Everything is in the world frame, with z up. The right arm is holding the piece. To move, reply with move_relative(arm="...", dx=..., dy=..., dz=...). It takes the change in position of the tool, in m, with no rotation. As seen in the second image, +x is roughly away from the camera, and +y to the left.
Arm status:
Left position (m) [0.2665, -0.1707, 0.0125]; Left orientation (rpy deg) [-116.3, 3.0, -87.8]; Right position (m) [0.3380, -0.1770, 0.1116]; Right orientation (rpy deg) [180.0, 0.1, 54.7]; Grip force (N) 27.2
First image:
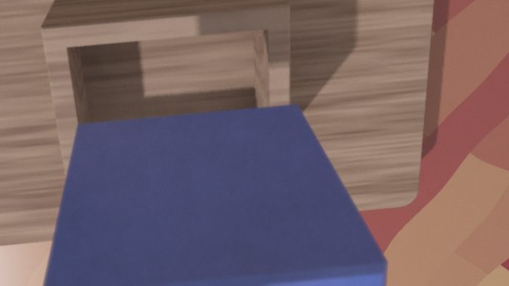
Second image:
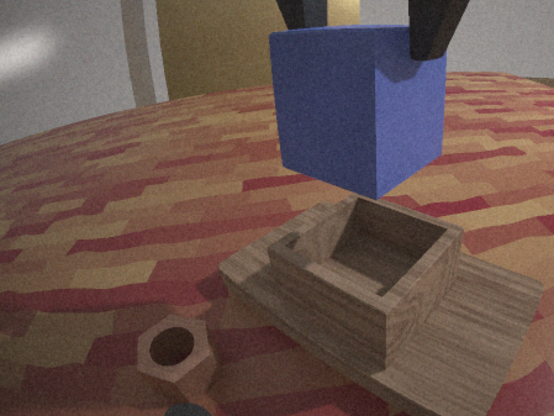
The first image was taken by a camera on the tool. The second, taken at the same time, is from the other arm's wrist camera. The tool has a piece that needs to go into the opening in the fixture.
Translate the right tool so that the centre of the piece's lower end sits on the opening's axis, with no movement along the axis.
move_relative(arm="right", dx=-0.0024, dy=-0.0007, dz=0.0000)
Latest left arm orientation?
[-116.3, 3.0, -87.8]
